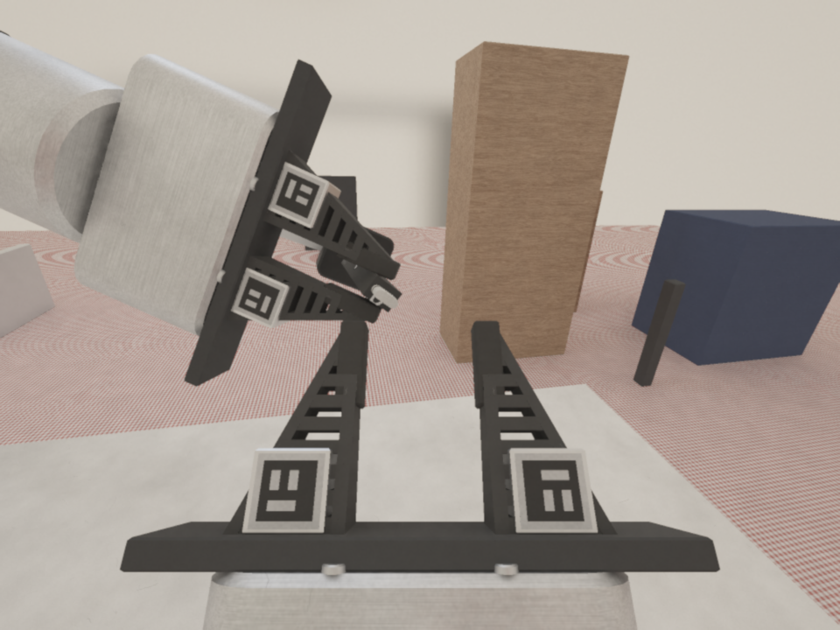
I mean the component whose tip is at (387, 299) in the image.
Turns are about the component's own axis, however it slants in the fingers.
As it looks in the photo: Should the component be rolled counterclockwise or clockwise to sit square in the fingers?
Counterclockwise
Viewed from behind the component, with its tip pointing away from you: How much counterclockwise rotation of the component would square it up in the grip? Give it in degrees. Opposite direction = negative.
-14
